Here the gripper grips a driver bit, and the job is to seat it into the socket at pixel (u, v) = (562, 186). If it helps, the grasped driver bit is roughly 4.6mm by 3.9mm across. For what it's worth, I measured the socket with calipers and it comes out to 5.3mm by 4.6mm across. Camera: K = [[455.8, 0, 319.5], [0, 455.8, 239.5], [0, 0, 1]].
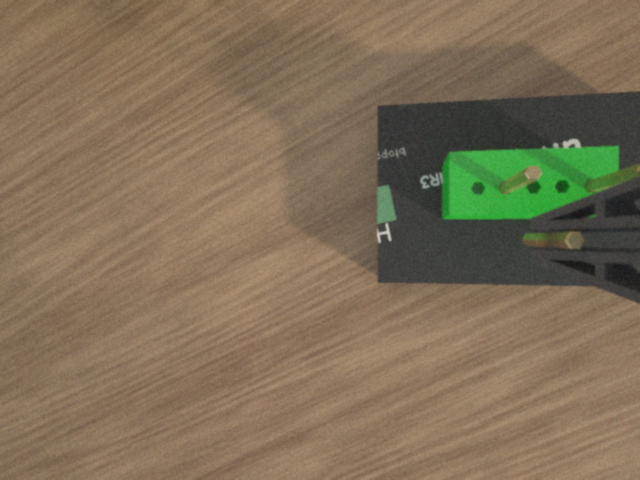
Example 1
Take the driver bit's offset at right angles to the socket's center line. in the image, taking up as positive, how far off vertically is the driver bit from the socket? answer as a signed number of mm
-15.6 mm

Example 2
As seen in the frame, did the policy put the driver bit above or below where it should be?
Below

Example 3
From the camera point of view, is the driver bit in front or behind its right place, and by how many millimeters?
In front, 18.6 mm

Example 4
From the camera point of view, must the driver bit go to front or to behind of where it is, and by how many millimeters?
To behind, 18.6 mm
